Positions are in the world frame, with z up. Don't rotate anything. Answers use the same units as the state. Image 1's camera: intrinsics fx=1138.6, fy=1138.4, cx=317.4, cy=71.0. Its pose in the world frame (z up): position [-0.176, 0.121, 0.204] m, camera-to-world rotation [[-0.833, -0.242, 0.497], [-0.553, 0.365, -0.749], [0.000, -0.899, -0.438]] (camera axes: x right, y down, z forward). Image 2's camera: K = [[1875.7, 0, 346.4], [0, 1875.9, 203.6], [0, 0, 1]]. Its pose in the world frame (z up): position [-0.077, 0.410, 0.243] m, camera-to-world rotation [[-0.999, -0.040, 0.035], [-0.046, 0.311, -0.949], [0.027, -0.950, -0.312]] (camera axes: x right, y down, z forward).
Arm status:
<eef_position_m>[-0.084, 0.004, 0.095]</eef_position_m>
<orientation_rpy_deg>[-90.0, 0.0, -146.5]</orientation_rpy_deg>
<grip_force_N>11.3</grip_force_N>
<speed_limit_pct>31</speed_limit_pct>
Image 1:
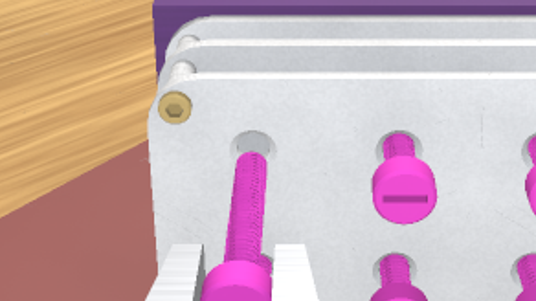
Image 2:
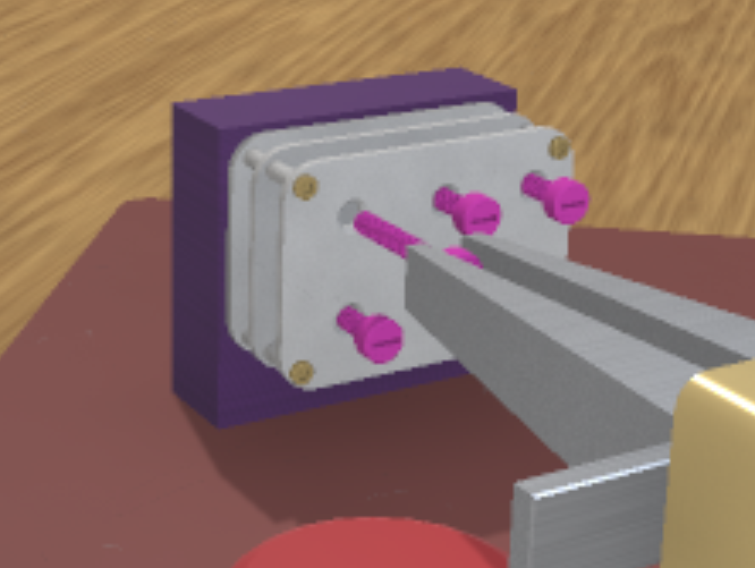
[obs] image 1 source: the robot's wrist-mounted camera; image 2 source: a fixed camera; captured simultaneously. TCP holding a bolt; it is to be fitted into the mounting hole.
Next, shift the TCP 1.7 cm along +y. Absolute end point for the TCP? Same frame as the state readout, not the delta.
[-0.084, 0.021, 0.095]
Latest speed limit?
31%
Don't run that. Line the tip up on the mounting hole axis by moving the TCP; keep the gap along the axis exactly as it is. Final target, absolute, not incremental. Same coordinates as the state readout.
[-0.084, 0.004, 0.095]
